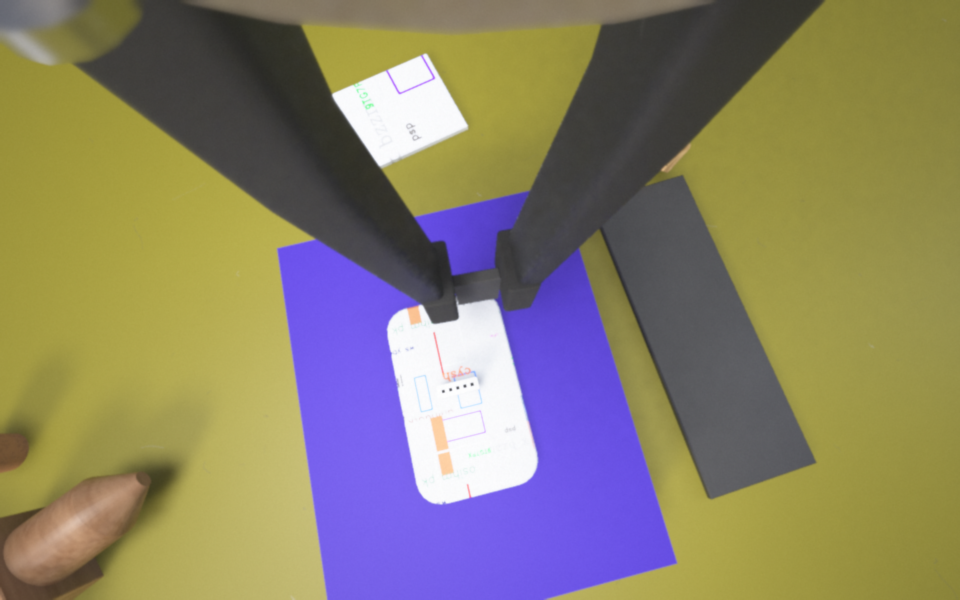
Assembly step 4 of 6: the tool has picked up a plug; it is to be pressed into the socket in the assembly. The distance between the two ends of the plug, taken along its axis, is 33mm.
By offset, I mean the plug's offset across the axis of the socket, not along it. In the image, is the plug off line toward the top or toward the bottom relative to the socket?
Toward the top

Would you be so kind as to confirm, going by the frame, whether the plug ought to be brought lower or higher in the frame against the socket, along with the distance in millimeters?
Lower, 30.2 mm

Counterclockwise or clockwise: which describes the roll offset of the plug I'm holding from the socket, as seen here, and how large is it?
Clockwise, 3°.

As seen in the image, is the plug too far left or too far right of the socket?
Too far right

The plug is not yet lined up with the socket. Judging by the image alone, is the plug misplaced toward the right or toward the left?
Toward the right

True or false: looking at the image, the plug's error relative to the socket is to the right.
True
